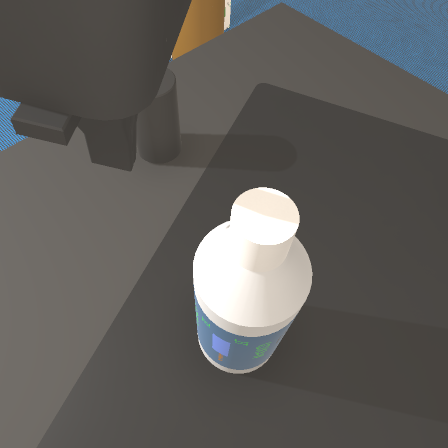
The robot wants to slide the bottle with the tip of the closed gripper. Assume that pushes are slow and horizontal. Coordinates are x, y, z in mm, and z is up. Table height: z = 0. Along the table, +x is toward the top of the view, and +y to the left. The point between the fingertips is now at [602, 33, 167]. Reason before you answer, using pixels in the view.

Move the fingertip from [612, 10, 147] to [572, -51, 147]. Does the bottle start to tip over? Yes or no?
Center of mass: [244, 300]
Path: [172, 172] to [298, 244]
The push is 147 mm up, and the edge of the base is 31 mm past the center of mass.
Tipping takes table friction over about 0.2, and most tables have more.
Answer: Yes
